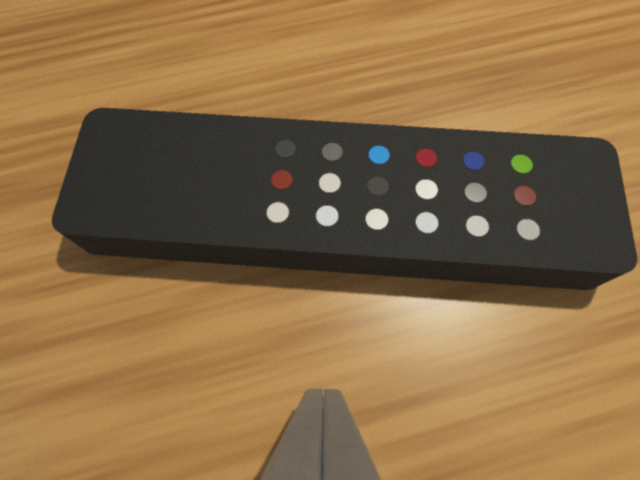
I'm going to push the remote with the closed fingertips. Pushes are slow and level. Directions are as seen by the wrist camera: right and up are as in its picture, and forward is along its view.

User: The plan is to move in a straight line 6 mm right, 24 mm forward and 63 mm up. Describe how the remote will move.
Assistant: It slides along with almost no turn.
